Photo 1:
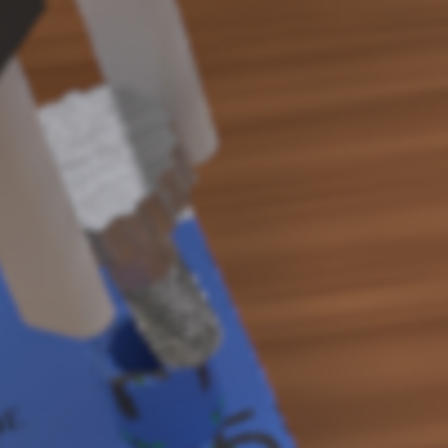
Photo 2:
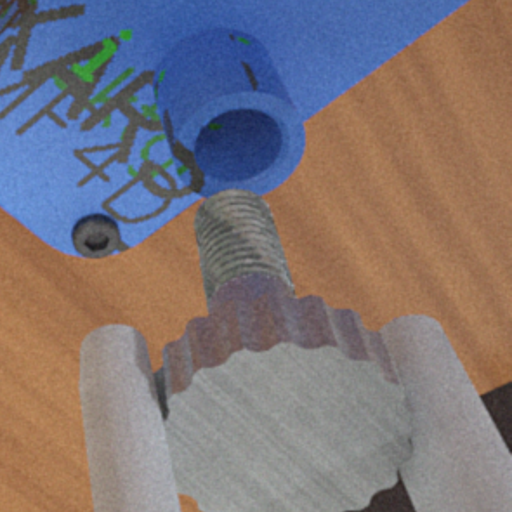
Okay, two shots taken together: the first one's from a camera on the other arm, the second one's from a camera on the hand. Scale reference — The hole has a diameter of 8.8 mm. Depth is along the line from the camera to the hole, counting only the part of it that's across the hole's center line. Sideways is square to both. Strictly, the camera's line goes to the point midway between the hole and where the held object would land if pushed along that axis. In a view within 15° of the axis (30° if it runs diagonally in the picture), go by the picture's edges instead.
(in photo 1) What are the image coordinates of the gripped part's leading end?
[189, 341]

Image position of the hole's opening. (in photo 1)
[144, 340]

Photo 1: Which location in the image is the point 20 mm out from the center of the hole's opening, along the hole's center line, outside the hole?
[99, 221]

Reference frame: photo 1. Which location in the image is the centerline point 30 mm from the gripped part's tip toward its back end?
[90, 169]

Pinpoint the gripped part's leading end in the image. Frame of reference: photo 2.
[232, 220]

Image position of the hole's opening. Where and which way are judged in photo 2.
[239, 149]

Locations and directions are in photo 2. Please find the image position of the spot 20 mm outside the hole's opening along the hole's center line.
[289, 278]

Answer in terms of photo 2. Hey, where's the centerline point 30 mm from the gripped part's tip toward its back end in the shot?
[280, 427]

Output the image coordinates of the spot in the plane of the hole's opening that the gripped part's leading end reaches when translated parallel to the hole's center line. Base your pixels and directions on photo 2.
[227, 204]

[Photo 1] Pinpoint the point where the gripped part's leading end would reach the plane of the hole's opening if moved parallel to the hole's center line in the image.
[195, 357]

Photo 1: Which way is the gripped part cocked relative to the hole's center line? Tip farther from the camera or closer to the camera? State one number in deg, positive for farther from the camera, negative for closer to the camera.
0.8

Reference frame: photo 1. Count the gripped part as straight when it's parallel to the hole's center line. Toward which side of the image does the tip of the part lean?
Right

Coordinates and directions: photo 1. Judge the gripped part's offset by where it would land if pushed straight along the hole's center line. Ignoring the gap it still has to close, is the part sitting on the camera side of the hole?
Yes
